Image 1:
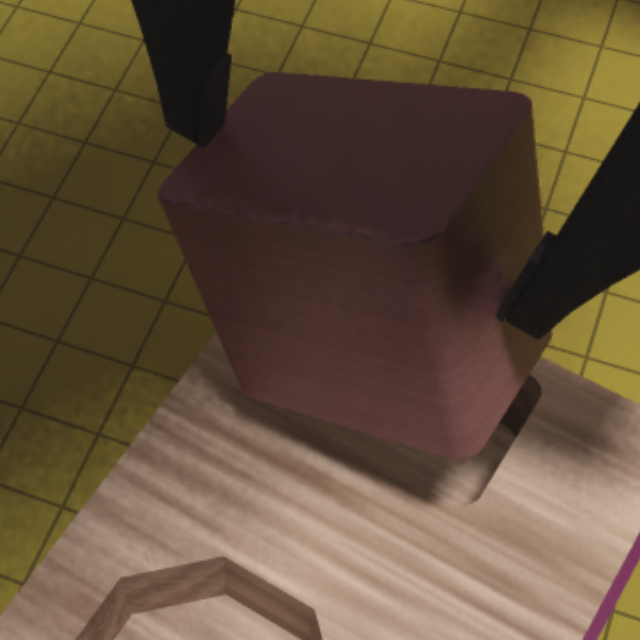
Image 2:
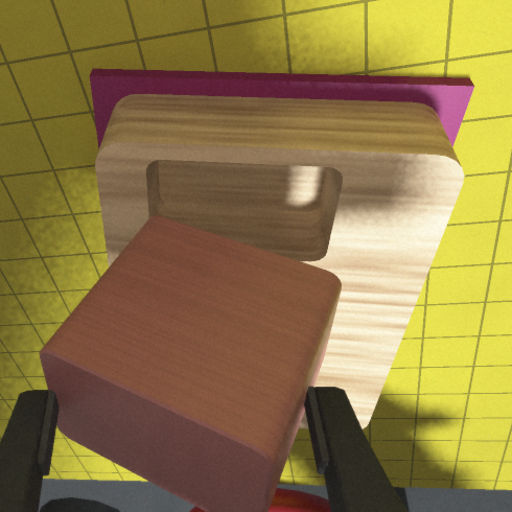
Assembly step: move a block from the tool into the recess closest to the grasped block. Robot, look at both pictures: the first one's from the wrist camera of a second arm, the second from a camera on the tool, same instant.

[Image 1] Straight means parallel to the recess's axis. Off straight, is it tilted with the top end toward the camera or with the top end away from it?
Top away
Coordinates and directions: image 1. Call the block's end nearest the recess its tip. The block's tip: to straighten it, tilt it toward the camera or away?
Away, by 8°.
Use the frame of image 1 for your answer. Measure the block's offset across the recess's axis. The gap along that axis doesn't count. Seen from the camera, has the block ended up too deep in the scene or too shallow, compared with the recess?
Too shallow
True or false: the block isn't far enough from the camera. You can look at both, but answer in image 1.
True
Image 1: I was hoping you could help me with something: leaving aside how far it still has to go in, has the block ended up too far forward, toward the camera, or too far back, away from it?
forward
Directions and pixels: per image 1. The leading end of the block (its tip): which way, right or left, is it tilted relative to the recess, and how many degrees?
Right, 19°
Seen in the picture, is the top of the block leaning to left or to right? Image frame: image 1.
left
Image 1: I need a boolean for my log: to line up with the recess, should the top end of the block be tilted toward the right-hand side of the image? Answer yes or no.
yes
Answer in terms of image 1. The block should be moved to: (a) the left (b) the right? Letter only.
b
